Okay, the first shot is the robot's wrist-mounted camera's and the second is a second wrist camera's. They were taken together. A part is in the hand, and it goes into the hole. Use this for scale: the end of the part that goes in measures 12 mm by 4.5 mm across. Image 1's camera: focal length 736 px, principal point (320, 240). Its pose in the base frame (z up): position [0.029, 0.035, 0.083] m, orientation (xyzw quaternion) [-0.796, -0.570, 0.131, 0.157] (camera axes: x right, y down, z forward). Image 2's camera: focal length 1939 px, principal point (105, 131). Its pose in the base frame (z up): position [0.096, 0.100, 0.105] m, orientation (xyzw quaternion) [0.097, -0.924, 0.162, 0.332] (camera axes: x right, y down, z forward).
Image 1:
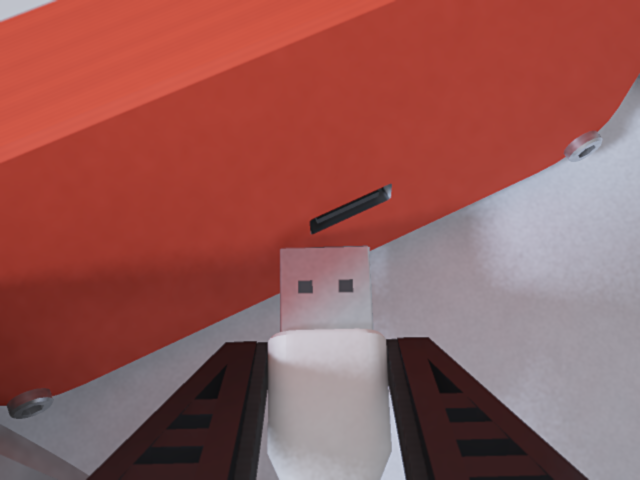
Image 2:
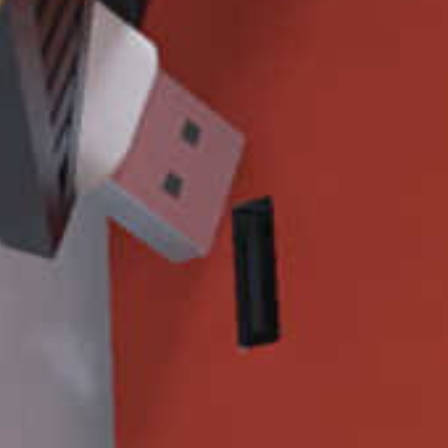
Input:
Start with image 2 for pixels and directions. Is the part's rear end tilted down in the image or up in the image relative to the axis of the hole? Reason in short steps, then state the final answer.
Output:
Tip at (211, 201)
10 mm back along its center line: (127, 136)
If it were straight, that would be at (121, 183)
The difference has a component of 47.9 px up in the image
At about 12.23 px/mm, that's 47.9 / 12.23 = 3.9 mm
Its rear end leans asin(3.9 / 10) = 23° that way, so its tip points down in the image
Answer: up
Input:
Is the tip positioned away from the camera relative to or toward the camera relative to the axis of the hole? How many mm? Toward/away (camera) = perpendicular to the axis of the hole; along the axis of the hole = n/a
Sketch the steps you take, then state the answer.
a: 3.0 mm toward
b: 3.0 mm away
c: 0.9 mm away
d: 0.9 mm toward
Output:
Image 2: tip at (211, 201), hole at (255, 272)
Image 1: tip at (324, 252), hole at (351, 209)
Let g be the gap along the axis, d the offset away from image 2's camera, and s the offset downward in image 2
s ≈ -5.3 mm
In image 2 it looks 4.6 mm out along the axis: 0.72 g + 0.69 d + 0.02 s = 4.6
In image 1 it looks 3.3 mm out along the axis: 0.92 g + 0.33 d + 0.2 s = 3.3
Solving: g = 3.7 mm, d = 3.0 mm
Answer: b
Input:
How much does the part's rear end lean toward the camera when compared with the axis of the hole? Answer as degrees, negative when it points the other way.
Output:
-9
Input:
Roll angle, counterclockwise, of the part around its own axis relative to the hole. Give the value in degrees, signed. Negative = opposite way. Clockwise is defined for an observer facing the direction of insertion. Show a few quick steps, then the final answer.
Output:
Across its tip, its midline runs from (191, 260) to (230, 143)
Matched to the hole, that would run from (192, 260) to (230, 143)
So it's rolled about 1° clockwise
Answer: -1
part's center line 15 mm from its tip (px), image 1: (327, 360)
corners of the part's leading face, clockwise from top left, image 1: (279, 247), (369, 244), (367, 257), (281, 259)
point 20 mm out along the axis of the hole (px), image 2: (71, 242)
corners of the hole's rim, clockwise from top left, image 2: (230, 206), (272, 193), (281, 341), (237, 351)
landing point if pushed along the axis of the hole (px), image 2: (243, 207)
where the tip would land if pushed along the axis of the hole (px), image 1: (312, 229)
